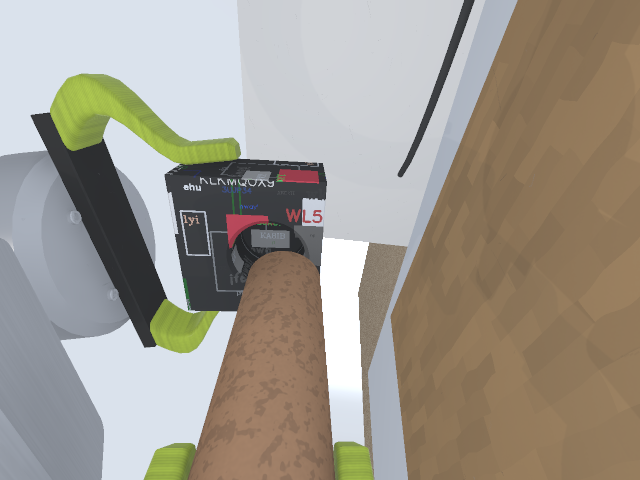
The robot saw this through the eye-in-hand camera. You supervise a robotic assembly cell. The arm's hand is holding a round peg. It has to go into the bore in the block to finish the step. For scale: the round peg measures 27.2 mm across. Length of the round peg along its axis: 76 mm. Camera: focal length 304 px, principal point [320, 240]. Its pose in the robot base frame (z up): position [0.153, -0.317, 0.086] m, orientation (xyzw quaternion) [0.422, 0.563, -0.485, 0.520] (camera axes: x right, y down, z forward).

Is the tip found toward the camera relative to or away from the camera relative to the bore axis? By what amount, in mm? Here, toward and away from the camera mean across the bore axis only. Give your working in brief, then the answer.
Tip at [284, 279], bore at [268, 258]
Gap along the axis ≈ 1.2 mm
Pushed straight in, it lands at [284, 277]
Its miss has a component of 16.6 px away from the camera
Scale that way ≈ 2.23 px/mm
Offset = 16.6 / 2.23 = 7.4 mm
So: 7.4 mm away

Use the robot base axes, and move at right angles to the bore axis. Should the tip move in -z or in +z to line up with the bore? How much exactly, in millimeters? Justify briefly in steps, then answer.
Move right ≈ -7.2 mm, along [0.07, -0.13, -0.99]
Move away from the camera ≈ -7.5 mm, along [0.95, -0.28, 0.10]
z: -7.2 × -0.99 + -7.5 × 0.1 = 6.4 mm
So: 6.4 mm +z

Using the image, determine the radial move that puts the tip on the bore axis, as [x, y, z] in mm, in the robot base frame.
[-7.6, 3.0, 6.3]

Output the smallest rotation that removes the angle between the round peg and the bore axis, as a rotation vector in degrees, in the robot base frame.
[0, 0, 0]

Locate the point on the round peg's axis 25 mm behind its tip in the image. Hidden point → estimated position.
[279, 326]

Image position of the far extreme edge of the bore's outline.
[264, 288]

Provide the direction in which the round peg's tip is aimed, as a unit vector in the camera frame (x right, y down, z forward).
[-0.04, -0.46, 0.89]

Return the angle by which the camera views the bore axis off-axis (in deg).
32

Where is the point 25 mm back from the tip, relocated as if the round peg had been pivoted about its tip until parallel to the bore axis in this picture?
[279, 326]
